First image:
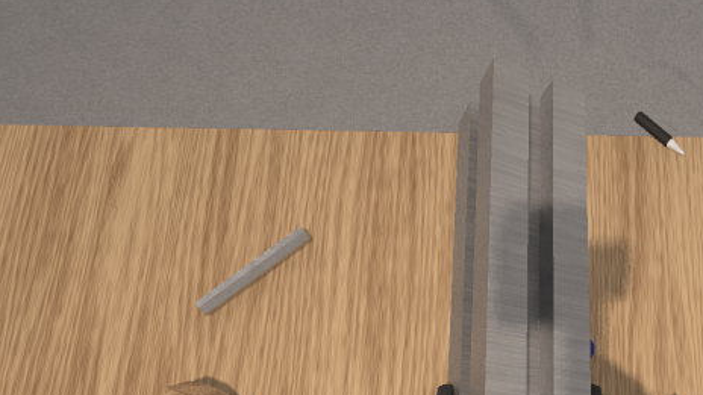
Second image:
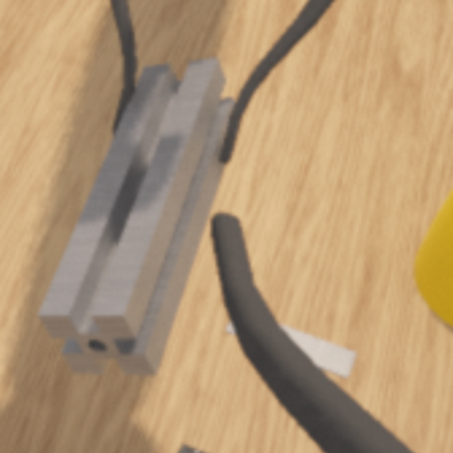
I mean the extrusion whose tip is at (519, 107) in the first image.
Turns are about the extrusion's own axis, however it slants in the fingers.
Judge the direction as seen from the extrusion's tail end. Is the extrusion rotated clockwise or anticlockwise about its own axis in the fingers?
clockwise
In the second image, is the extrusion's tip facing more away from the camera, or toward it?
toward
